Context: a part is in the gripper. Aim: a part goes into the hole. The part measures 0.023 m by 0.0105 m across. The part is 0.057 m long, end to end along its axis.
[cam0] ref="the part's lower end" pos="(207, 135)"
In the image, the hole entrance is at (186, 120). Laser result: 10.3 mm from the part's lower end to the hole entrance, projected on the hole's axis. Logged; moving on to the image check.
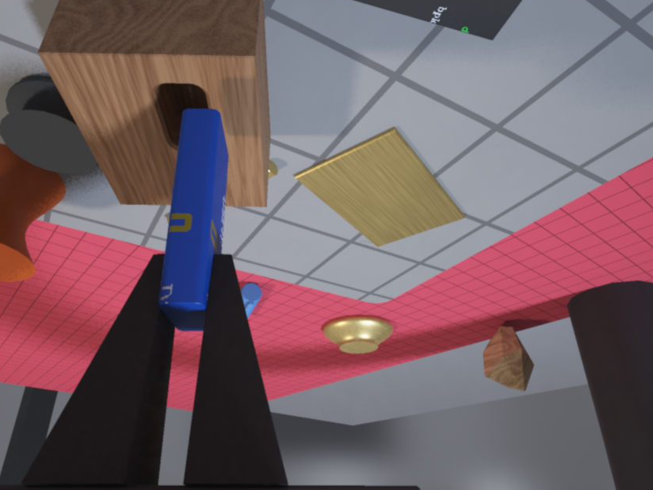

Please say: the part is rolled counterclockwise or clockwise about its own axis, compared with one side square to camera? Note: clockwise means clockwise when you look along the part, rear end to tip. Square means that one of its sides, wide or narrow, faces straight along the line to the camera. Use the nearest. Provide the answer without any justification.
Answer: Counterclockwise

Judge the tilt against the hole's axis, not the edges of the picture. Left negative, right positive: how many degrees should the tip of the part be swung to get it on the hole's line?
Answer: 2°

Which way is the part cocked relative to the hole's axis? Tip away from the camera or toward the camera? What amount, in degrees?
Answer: Toward, 4 degrees

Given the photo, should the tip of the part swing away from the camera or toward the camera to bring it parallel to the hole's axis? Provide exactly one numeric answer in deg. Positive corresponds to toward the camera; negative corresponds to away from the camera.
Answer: -4

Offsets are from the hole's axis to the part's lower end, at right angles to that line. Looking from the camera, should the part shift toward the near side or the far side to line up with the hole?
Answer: Far side

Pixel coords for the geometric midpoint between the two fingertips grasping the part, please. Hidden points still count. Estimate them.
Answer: (196, 263)

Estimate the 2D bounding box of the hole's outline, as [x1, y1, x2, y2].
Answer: [151, 85, 216, 150]

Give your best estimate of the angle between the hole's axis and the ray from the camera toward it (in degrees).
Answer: 47 degrees

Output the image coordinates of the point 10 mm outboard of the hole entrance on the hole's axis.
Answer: (182, 144)

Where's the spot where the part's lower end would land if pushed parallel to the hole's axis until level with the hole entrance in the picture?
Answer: (210, 110)

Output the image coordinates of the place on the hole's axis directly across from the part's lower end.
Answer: (182, 145)

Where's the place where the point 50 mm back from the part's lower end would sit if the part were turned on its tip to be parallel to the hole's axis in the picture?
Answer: (186, 288)
